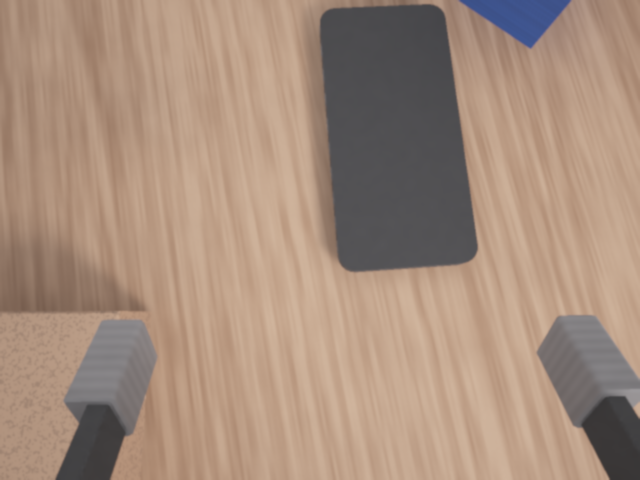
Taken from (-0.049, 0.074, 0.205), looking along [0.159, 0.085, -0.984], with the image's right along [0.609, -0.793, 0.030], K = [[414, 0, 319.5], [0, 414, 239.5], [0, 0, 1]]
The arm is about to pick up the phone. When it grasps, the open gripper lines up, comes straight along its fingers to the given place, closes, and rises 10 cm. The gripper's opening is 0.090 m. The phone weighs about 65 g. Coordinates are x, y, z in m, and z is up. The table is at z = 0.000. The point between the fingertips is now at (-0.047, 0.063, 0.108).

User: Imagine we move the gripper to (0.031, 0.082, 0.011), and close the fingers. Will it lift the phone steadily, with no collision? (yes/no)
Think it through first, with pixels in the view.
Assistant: Open fingertips: (302, 173) and (484, 173)
Their height above the table: 0.011 m
Way in: clear.
The fingers overlap it by 0.002 m from their tips.
Width at the pads: 0.067 m
Once gripped, the pads press on it head-on.
Weight: about 65 g
Center of mass: (393, 132)
The pads can hold that.
Answer: yes

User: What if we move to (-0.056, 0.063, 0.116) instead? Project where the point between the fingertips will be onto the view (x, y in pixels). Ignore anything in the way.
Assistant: (327, 377)

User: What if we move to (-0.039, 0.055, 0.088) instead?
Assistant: (383, 328)

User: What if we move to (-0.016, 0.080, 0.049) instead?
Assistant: (347, 237)

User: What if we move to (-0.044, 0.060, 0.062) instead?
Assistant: (349, 330)
